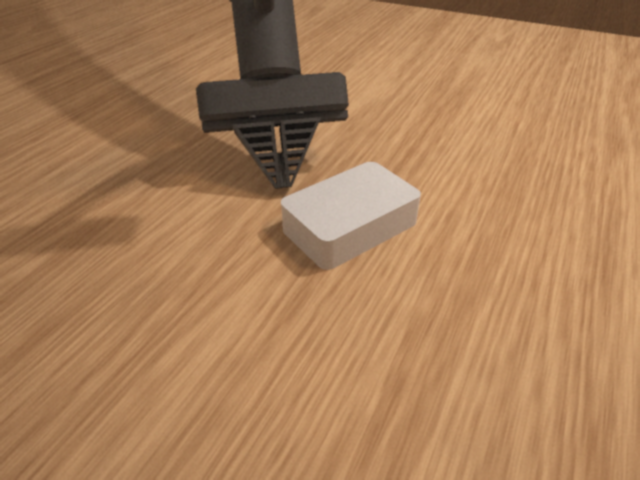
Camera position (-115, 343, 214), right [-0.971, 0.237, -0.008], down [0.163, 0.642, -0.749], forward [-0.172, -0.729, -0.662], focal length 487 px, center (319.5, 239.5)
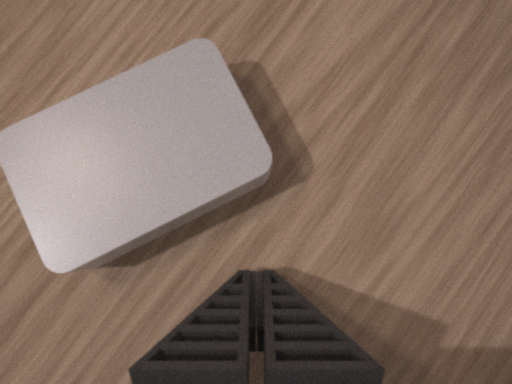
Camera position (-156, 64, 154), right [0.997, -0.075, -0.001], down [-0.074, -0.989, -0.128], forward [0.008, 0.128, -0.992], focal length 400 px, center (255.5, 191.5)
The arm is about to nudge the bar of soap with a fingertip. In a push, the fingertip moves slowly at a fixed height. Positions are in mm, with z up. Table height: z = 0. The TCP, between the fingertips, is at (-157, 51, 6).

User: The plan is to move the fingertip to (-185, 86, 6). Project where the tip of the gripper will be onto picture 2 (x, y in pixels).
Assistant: (174, 190)

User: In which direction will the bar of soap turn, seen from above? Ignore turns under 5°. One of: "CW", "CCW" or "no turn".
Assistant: no turn
